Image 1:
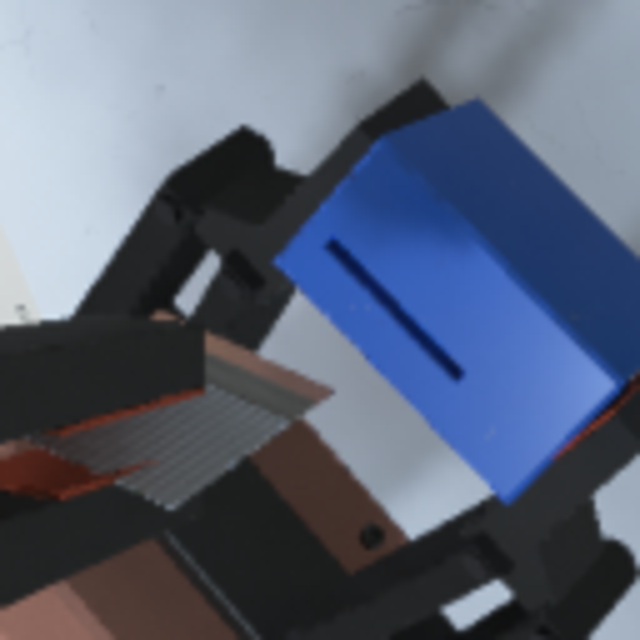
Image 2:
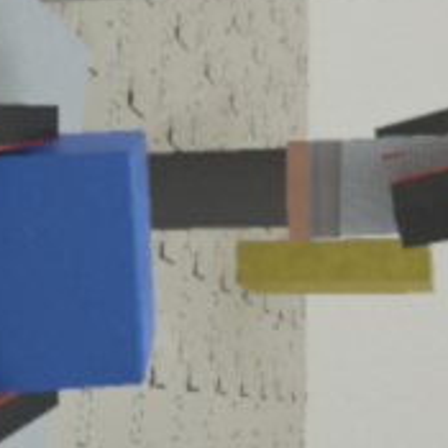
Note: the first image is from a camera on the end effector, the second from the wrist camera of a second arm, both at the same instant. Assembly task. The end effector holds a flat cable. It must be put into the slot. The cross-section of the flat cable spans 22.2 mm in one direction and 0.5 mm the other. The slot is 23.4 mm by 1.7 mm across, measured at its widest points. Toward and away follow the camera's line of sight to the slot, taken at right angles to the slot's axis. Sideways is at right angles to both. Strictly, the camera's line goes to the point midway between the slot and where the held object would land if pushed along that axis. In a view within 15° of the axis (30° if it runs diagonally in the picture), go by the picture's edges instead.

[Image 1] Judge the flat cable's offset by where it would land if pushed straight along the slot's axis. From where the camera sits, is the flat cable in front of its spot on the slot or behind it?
behind
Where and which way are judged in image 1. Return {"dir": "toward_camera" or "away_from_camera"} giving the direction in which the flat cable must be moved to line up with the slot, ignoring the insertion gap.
{"dir": "toward_camera"}
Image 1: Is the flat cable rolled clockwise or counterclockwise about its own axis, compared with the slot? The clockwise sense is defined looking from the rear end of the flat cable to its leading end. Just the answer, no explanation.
Counterclockwise
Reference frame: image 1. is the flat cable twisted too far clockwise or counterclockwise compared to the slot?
counterclockwise
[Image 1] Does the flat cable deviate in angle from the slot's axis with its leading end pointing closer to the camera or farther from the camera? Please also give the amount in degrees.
Closer, 1 degree
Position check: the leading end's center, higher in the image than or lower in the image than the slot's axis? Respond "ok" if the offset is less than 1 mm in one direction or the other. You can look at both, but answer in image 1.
Higher
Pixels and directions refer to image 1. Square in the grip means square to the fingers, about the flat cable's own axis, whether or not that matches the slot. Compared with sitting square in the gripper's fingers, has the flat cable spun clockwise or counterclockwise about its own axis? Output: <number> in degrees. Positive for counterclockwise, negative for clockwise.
-20
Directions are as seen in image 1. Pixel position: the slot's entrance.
[393, 309]
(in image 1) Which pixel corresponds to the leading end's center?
[246, 351]
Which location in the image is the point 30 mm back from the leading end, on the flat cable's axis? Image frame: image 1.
[84, 449]
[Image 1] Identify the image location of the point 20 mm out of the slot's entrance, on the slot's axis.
[319, 356]
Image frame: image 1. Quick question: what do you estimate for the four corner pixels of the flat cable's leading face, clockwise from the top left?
[164, 312], [331, 388], [330, 391], [163, 316]
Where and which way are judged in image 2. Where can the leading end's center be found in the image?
[287, 191]
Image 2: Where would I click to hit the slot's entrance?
[142, 225]
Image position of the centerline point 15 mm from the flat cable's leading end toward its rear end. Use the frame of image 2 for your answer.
[367, 188]
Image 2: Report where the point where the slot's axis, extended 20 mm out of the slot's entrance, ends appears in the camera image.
[249, 219]
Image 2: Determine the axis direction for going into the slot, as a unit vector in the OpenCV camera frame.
[-1.00, 0.04, -0.06]
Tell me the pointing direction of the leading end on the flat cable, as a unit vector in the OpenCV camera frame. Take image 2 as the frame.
[-1.00, 0.03, -0.05]
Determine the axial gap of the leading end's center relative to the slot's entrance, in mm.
27.1 mm
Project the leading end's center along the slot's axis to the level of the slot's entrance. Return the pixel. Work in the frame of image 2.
[140, 199]
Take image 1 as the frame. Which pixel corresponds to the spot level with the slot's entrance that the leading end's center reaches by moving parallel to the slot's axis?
[354, 288]
